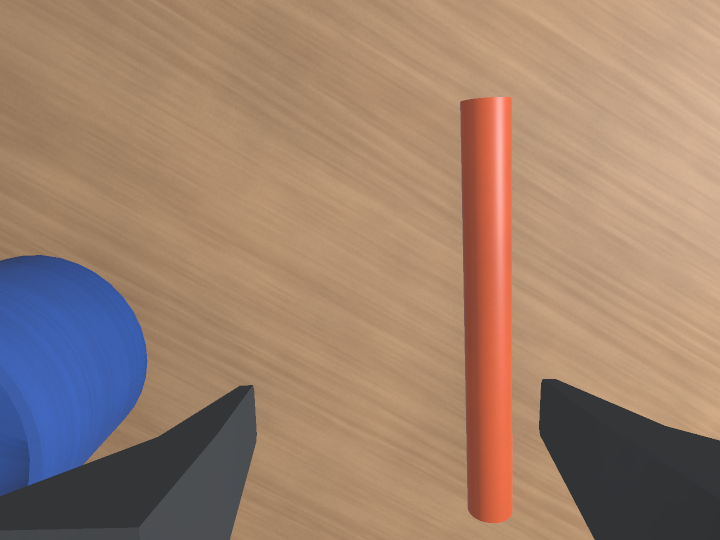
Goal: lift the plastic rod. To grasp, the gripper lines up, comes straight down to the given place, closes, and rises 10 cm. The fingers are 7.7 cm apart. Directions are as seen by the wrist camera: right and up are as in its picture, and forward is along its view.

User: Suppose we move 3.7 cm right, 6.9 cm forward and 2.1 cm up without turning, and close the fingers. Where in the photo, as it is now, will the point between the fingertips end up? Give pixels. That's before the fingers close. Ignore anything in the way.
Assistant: (479, 310)

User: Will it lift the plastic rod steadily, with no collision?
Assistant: Yes

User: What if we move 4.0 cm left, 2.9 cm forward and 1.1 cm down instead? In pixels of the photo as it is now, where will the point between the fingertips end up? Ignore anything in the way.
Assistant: (268, 418)

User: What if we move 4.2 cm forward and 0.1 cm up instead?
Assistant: (389, 375)
